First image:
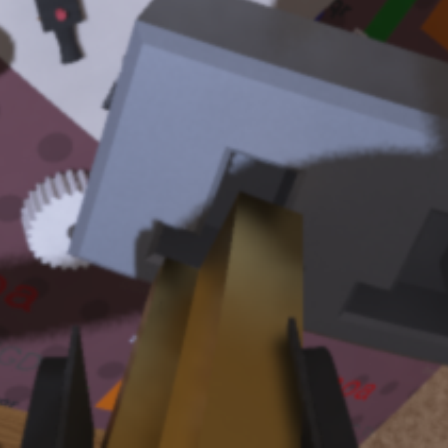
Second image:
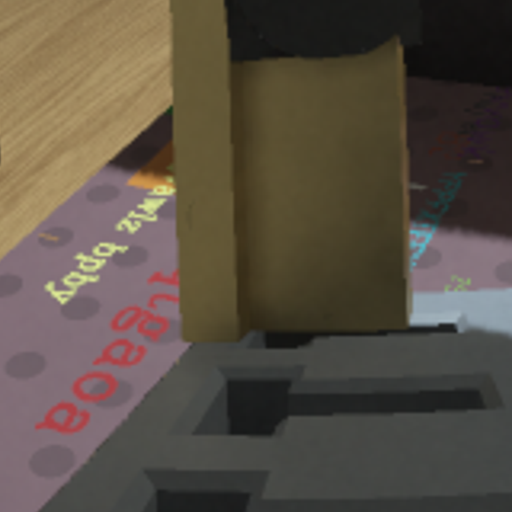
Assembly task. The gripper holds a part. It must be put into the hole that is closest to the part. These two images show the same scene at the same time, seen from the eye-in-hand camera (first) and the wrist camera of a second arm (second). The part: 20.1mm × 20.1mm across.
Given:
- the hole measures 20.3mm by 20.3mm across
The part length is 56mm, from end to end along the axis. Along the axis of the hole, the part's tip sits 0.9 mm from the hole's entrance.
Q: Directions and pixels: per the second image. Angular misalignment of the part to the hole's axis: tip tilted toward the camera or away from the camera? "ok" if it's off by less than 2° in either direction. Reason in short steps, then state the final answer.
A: If it were straight, the part would be seen about 80° from end-on
It's seen about 79° from end-on
Its tail end leans 80 - 79 = 1° toward the camera, so its tip points away from the camera
Answer: ok

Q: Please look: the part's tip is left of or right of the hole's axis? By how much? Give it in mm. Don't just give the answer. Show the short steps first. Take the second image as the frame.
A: Tip at (307, 321), hole at (355, 325)
Gap along the axis ≈ 0.9 mm
Pushed straight in, it lands at (307, 329)
Its miss has a component of 47.9 px left
Scale that way ≈ 10.2 px/mm
Offset = 47.9 / 10.2 = 4.7 mm
Answer: left, 4.7 mm

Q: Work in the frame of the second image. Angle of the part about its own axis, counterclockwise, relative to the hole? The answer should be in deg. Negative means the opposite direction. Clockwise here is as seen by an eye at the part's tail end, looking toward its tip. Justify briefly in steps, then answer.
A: Across its tip, its midline runs from (206, 320) to (410, 319)
Matched to the hole, that would run from (205, 322) to (410, 318)
So it's rolled about 5° clockwise
Answer: -5

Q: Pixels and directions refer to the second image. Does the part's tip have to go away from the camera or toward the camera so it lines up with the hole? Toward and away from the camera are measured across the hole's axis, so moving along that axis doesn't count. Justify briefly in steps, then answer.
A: The second image: tip at (307, 321), hole at (355, 325)
The first image: tip at (242, 257), hole at (240, 224)
Let g be the gap along the axis, d the offset away from the second image's camera, and s the offset to the right in the second image
s ≈ -4.7 mm
In the second image it looks 0.6 mm out along the axis: 0.98 g + 0.17 d = 0.6
In the first image it looks 1.1 mm across the axis (right is positive): -0.99 d + 0.12 s = 1.1
Solving: g = 0.9 mm, d = -1.7 mm
Answer: away

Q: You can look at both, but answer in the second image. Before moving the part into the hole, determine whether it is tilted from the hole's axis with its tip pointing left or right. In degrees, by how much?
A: 0°
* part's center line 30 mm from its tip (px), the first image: (222, 401)
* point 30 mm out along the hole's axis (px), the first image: (214, 362)
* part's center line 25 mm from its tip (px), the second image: (298, 68)
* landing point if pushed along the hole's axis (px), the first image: (242, 253)
